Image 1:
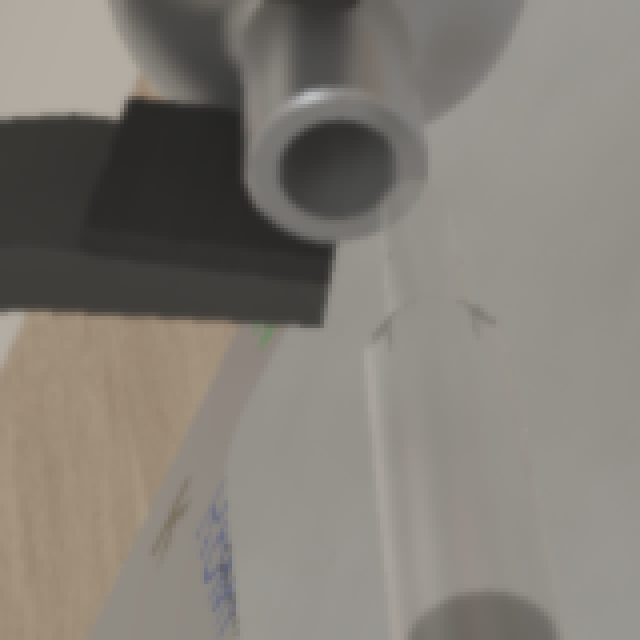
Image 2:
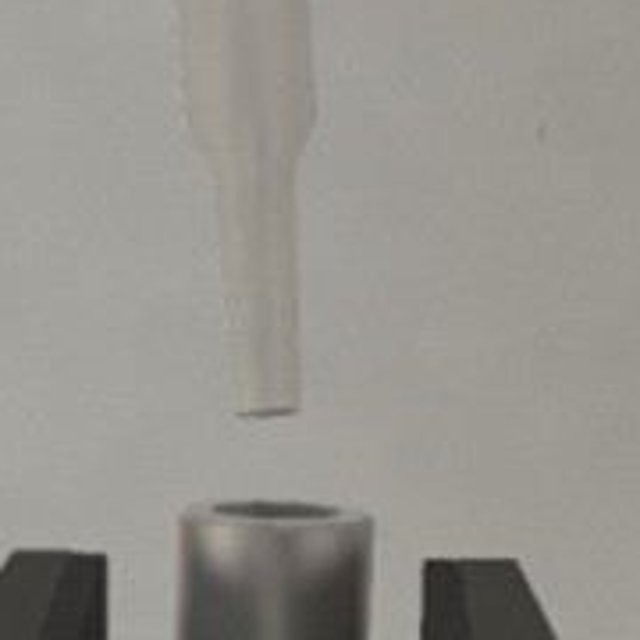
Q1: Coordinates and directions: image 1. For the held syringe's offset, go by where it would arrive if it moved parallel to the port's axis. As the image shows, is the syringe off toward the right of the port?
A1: Yes
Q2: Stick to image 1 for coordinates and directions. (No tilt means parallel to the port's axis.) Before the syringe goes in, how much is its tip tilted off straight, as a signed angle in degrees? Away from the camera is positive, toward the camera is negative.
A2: +5°
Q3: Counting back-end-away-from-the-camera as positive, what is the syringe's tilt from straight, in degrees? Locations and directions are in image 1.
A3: -5 degrees
